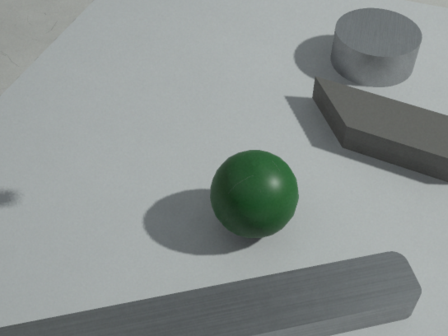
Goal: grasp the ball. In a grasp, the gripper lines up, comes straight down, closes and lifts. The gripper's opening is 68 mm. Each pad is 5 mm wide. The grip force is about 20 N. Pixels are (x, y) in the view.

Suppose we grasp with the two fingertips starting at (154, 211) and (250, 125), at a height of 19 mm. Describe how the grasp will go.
The fingers miss it, and close on air.
